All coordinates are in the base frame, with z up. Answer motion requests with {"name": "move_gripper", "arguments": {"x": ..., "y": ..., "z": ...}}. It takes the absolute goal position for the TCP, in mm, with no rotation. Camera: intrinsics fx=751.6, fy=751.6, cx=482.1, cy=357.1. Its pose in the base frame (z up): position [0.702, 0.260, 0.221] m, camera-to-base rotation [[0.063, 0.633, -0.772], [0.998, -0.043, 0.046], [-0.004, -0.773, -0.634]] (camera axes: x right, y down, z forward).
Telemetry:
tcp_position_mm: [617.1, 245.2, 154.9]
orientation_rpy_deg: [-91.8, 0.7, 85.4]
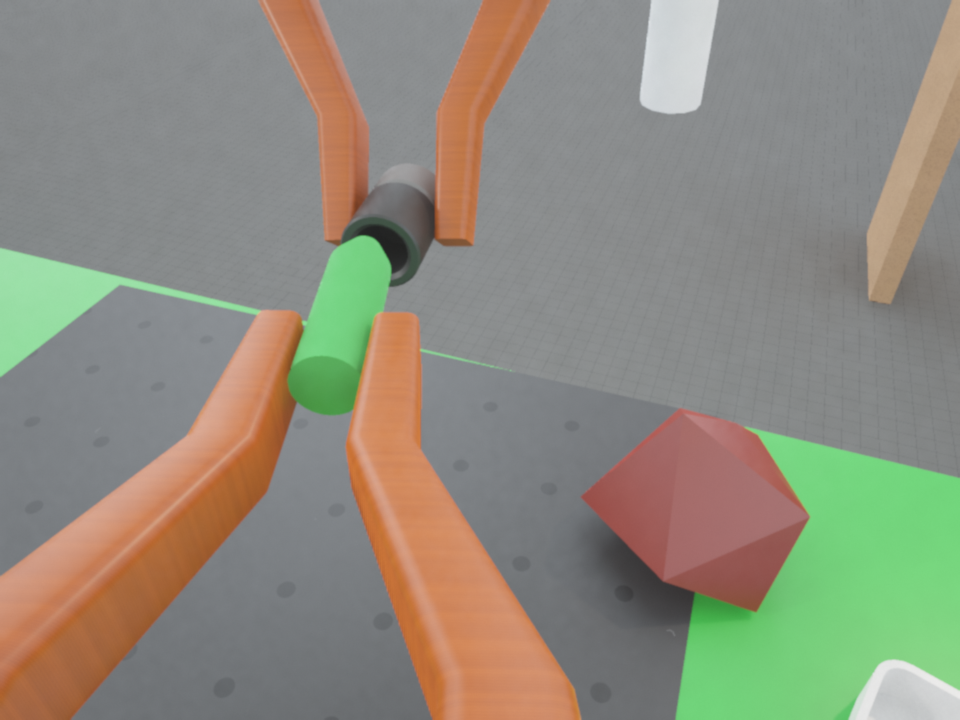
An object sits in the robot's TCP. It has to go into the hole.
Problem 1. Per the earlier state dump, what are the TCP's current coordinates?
[617.1, 245.2, 154.9]
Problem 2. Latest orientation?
[-91.8, 0.7, 85.4]
